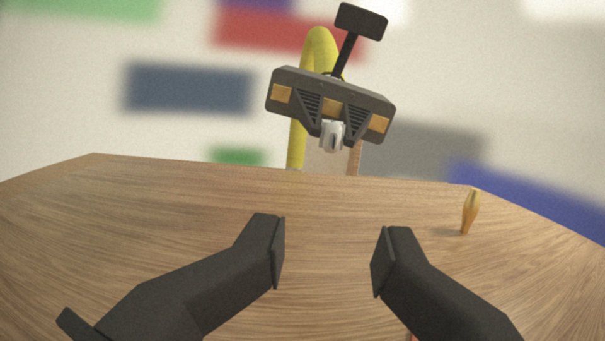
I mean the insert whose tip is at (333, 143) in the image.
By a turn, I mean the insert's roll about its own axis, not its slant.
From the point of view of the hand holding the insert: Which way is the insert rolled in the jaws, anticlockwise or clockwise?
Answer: Clockwise
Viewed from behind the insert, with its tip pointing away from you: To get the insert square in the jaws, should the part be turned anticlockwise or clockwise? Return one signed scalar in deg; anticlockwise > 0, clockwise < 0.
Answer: 10
